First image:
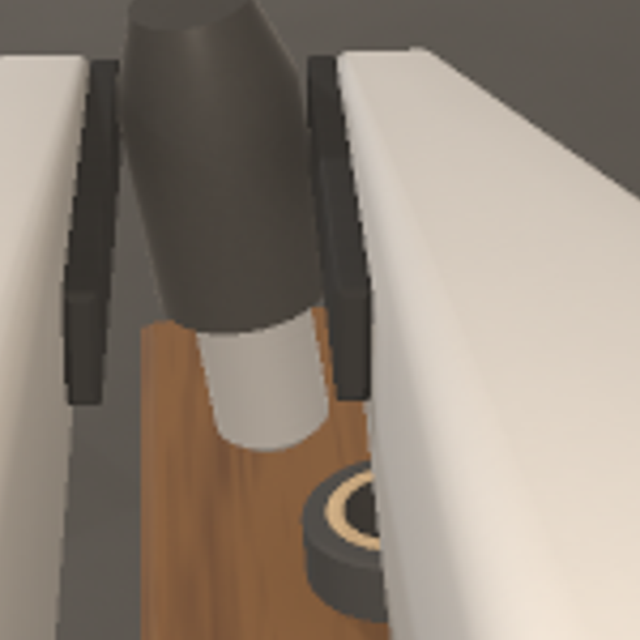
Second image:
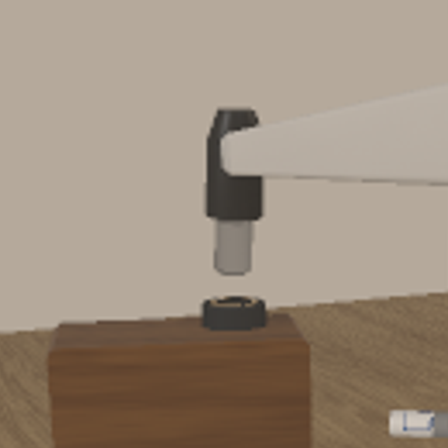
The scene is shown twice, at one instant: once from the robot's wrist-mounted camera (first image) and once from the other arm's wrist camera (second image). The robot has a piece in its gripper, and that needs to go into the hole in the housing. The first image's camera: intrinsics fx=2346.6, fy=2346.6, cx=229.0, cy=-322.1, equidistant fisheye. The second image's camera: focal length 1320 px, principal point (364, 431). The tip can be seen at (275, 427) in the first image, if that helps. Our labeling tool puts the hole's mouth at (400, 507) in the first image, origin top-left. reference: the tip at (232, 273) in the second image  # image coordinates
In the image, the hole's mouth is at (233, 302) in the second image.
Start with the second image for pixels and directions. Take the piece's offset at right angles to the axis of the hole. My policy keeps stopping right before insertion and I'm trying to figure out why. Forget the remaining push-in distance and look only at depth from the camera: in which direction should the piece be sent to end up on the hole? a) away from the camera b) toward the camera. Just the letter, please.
a
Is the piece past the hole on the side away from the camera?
No
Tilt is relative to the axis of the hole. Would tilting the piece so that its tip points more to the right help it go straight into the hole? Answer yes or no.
yes
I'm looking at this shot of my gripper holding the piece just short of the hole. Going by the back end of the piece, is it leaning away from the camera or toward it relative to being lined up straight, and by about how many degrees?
Toward the camera, 5°
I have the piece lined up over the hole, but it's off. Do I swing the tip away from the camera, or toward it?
Toward the camera.
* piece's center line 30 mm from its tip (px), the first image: (209, 103)
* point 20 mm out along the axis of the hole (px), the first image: (386, 297)
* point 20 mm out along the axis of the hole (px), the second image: (230, 221)
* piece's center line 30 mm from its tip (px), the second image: (235, 147)
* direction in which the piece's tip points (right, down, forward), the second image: [-0.06, 0.94, 0.34]
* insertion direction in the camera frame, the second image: [0.01, 0.96, 0.27]
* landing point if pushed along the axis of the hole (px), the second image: (234, 308)
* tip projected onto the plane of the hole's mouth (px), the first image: (283, 514)
